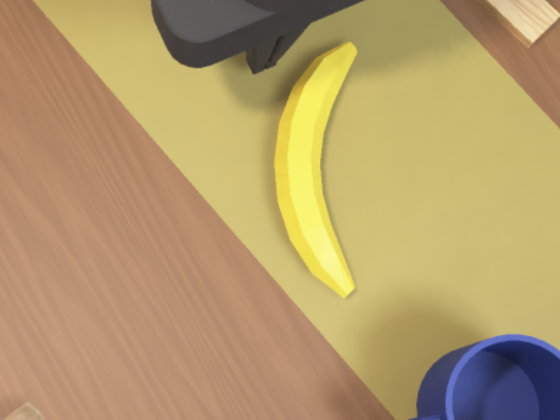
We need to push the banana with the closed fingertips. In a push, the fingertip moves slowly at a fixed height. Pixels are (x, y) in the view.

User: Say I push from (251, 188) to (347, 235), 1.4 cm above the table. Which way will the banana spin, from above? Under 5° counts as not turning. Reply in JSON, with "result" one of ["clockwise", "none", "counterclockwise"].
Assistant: {"result": "counterclockwise"}
